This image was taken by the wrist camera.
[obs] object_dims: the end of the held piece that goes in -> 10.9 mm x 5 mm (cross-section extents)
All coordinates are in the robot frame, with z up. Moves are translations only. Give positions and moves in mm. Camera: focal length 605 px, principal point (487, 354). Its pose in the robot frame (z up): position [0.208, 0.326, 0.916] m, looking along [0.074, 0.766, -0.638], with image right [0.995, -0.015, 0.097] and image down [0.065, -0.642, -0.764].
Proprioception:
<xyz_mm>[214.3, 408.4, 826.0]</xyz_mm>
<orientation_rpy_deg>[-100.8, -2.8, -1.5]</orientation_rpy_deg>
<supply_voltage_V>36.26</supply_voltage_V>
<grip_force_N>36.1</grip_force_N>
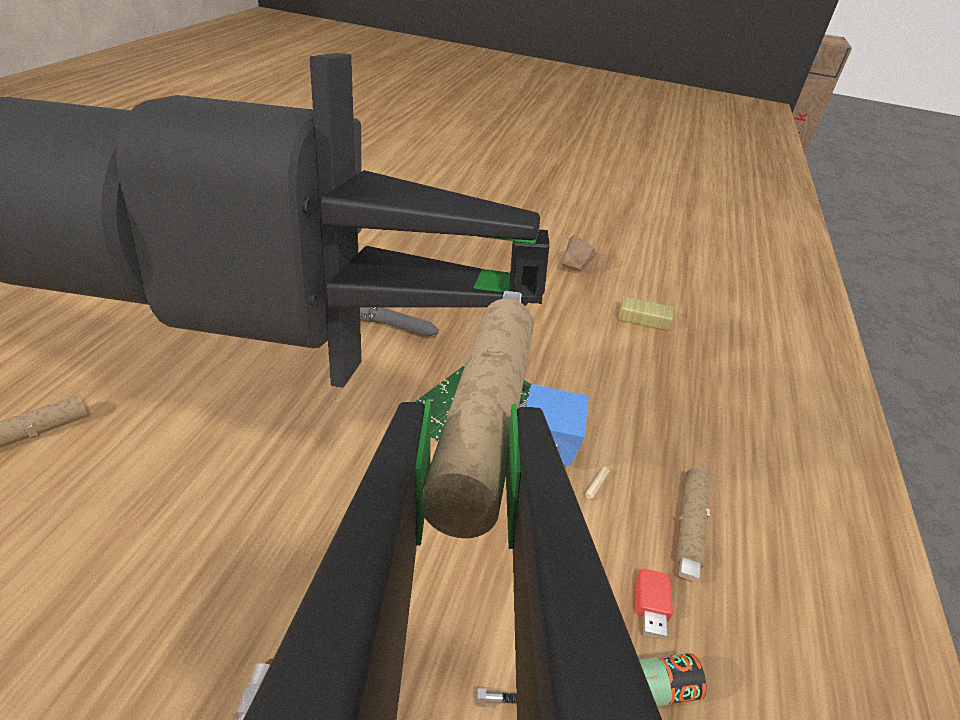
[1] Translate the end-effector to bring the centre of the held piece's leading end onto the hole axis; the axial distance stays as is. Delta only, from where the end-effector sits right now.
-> [6.1, -1.1, -3.3]
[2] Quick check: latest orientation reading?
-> [-100.8, -2.8, -1.5]
